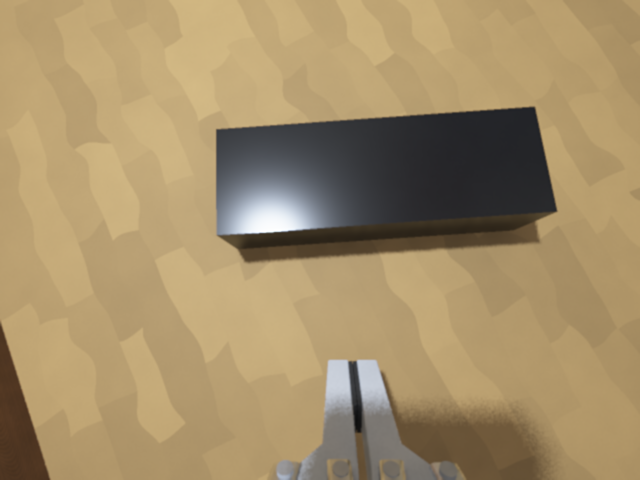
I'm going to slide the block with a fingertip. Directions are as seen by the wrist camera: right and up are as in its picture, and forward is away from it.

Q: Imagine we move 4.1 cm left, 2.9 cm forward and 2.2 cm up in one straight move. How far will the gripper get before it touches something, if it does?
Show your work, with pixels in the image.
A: Path of the gripper's tip: (352, 373) to (265, 306)
Height above the table: 3.1 cm to 0.8 cm
Nothing is in the way.
Answer: All the way
